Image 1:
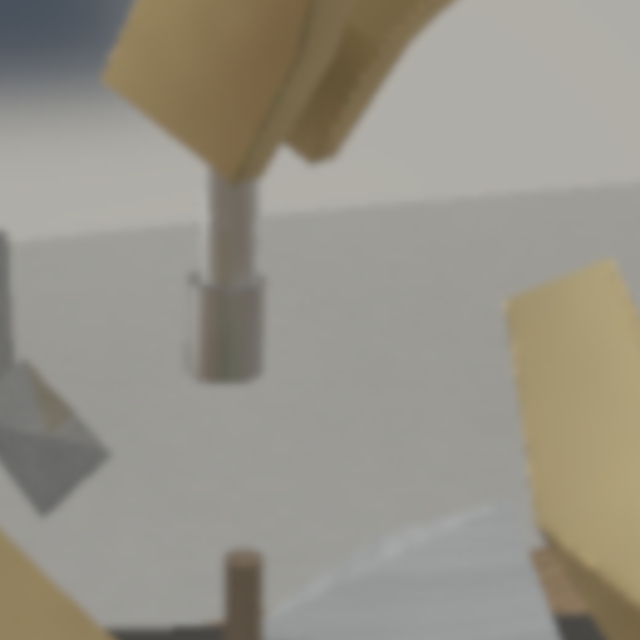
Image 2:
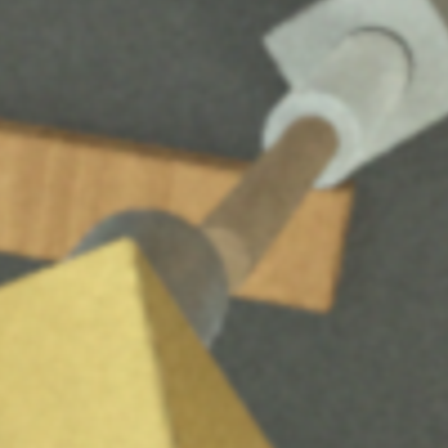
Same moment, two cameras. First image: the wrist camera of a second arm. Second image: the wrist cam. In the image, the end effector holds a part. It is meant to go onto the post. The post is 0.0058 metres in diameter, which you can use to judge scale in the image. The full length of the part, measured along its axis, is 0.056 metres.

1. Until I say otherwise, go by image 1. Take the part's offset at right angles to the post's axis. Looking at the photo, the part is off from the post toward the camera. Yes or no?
No
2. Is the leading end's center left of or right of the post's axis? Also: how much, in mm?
left, 2.4 mm
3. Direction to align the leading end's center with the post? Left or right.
right
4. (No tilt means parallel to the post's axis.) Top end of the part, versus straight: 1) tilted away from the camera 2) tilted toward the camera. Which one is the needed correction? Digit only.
1
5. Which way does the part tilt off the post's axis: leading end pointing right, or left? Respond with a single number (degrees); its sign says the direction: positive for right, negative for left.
-3
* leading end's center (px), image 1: (224, 371)
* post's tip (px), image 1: (243, 557)
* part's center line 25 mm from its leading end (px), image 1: (230, 195)
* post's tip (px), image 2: (213, 263)
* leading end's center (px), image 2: (149, 284)
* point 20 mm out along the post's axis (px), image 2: (162, 326)
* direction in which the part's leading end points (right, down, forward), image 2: [0.31, -0.33, 0.89]
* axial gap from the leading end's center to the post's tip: 26.3 mm
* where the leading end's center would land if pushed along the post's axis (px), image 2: (219, 206)
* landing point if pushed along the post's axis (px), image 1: (226, 546)
